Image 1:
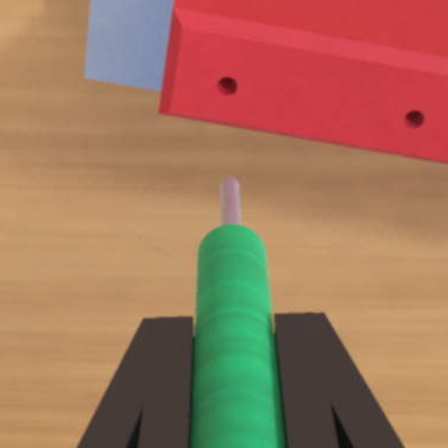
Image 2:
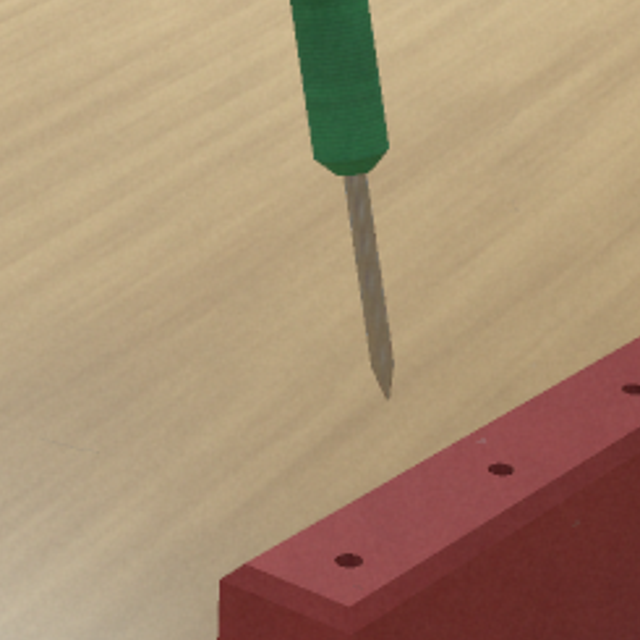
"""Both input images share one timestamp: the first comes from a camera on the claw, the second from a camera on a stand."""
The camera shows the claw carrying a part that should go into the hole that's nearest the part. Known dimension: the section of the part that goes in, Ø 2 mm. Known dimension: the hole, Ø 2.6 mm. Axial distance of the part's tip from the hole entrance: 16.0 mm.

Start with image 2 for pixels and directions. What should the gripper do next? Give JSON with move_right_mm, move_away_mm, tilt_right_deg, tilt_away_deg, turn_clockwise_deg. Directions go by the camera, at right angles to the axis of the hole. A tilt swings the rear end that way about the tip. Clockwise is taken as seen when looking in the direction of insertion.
{"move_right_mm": -2.6, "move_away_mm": 0.1, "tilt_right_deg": 11, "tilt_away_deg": -10, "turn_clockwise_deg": 0}
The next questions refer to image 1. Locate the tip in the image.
x=229, y=176
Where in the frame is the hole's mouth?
x=227, y=86
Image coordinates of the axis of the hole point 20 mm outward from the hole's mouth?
x=217, y=178
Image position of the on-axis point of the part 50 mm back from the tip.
x=236, y=416
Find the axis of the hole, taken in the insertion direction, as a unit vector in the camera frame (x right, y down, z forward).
[0.05, -0.68, 0.73]
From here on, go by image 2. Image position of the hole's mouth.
x=349, y=560
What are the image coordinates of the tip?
x=387, y=399
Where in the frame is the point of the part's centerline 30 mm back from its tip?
x=338, y=60
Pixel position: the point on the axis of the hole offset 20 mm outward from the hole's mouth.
x=359, y=355
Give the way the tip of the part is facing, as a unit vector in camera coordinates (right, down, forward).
[0.13, 0.97, 0.21]
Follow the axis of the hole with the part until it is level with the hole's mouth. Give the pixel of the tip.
x=378, y=562
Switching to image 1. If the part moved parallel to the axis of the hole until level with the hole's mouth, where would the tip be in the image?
x=235, y=103
